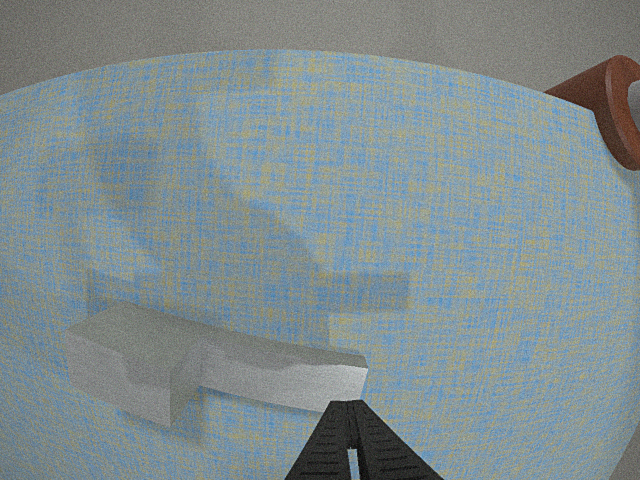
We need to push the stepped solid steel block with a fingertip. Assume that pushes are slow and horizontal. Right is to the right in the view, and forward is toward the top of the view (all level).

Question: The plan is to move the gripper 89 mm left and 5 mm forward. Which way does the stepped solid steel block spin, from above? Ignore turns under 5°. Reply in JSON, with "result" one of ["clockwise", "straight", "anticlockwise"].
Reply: {"result": "straight"}

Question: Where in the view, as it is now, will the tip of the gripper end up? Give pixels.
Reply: (154, 383)

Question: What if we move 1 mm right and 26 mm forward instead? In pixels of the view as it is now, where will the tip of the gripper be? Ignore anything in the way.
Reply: (351, 354)

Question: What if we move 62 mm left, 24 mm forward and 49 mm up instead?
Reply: (151, 415)

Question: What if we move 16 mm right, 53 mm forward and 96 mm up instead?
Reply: (537, 460)

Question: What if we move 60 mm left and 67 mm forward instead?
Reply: (196, 253)

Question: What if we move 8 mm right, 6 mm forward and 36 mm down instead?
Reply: (356, 359)
